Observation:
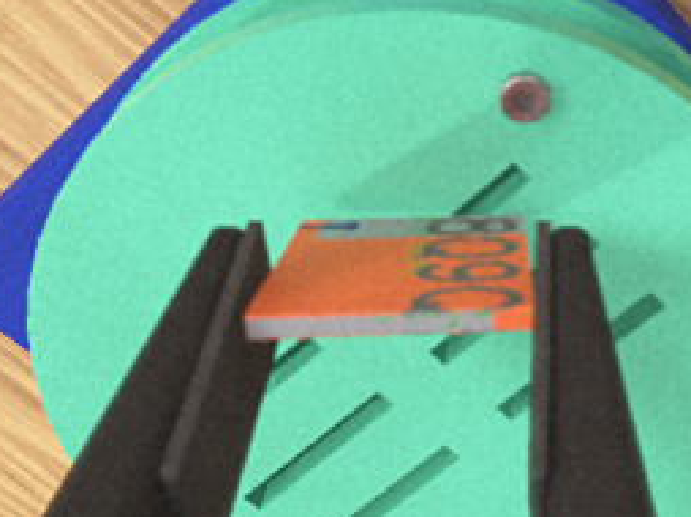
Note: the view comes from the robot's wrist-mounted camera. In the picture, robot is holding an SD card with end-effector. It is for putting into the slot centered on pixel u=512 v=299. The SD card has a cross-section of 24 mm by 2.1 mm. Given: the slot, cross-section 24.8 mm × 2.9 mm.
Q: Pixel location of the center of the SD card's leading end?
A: [414, 225]

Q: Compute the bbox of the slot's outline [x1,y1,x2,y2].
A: [428, 229, 601, 366]

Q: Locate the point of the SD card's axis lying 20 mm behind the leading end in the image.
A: [401, 280]

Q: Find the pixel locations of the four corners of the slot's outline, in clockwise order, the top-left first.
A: [428, 351], [584, 229], [601, 245], [445, 366]

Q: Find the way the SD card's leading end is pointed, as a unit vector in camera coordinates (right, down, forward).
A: [-0.06, -0.21, 0.97]

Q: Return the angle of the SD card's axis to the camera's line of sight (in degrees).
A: 15

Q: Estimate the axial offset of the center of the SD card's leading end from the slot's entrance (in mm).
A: 1.9

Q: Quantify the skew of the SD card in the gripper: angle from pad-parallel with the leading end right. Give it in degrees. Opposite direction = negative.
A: -4

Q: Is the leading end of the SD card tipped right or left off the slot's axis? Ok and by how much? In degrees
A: 1° left

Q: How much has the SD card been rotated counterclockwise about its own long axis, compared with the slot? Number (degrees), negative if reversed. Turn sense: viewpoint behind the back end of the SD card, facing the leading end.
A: -42

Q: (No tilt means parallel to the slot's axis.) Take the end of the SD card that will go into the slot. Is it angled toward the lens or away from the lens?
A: Away from the lens

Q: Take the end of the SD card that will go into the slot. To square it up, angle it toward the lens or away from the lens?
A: Toward the lens

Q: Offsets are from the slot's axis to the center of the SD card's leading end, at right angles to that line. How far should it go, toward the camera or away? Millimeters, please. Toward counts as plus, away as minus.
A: -9.8 mm

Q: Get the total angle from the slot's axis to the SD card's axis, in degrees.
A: 16
